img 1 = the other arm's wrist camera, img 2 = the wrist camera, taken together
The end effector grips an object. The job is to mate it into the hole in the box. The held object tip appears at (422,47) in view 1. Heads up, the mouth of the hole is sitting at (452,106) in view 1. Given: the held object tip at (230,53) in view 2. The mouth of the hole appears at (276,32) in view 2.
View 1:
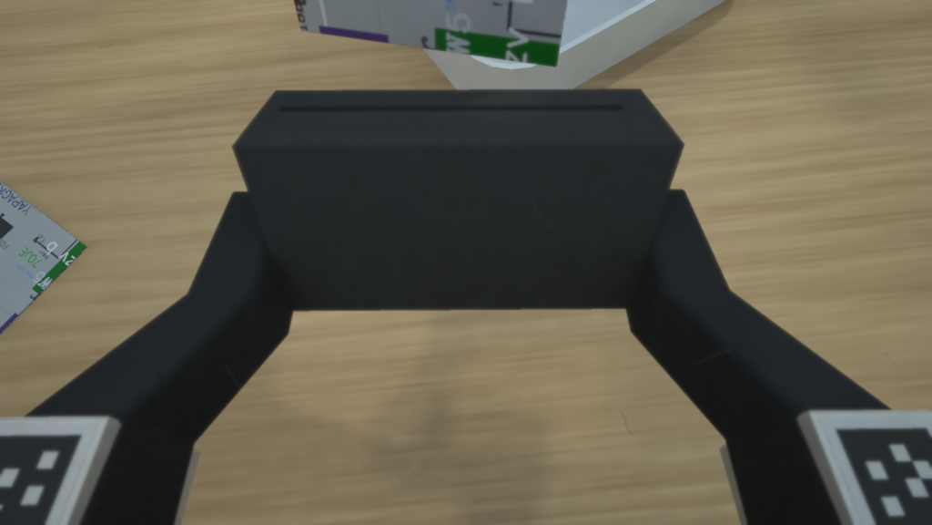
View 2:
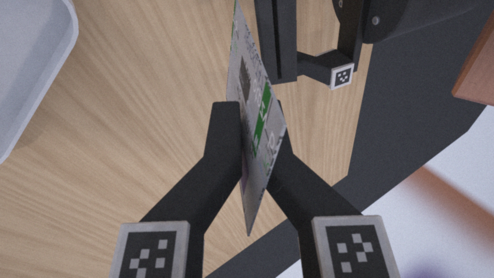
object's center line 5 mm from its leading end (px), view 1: (421,21)
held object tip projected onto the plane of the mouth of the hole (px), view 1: (423,57)
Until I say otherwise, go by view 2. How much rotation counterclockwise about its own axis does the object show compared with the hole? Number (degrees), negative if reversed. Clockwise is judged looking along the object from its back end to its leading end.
-17
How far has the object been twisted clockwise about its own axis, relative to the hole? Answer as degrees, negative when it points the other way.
17
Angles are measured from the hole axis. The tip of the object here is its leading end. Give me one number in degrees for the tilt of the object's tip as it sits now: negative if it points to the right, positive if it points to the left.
+7°
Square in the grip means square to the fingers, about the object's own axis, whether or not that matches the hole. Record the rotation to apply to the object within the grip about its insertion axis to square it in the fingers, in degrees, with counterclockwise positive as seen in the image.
+9°
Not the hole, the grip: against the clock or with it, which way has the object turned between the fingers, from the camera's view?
with
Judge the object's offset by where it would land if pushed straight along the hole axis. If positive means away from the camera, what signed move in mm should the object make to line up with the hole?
-7.0 mm
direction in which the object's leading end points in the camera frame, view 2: [-0.15, -0.71, 0.69]
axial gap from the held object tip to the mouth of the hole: 0.19 cm
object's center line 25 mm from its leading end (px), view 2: (236,79)
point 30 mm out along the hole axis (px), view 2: (284,64)
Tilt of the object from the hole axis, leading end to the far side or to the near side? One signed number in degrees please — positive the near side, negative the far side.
-1
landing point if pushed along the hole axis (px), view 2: (230,52)
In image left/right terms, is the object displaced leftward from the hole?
Yes
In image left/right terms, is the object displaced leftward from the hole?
Yes
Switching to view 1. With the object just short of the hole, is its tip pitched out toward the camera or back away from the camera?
Back away from the camera
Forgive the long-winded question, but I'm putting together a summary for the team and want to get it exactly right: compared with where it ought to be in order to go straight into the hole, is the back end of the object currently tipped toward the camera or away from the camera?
Toward
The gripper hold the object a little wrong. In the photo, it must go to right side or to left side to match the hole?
Right side
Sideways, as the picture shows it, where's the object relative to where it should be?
Too far left
